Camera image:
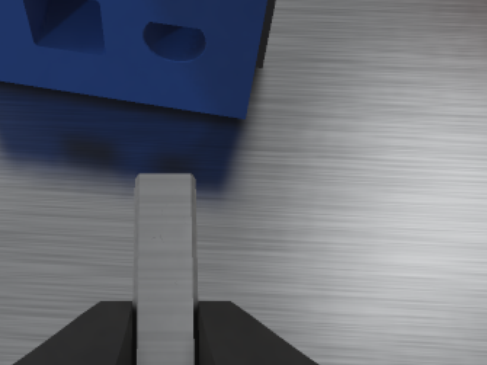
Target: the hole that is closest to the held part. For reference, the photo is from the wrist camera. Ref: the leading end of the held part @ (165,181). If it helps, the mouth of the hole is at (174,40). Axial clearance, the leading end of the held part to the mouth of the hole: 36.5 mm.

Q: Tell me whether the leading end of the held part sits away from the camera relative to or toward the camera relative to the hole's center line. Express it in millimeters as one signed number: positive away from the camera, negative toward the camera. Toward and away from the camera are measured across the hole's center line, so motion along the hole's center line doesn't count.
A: 0.6
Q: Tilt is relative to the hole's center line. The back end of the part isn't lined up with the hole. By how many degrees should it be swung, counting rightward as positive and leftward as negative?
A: -11°
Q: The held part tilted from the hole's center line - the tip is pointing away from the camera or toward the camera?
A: Away
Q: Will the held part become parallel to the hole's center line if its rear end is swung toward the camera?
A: No
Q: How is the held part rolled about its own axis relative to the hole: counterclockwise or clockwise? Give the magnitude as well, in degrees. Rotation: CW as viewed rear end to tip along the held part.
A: 0°
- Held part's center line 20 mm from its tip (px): (165,267)
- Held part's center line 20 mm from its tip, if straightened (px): (146,266)
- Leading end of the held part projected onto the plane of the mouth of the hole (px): (195,47)
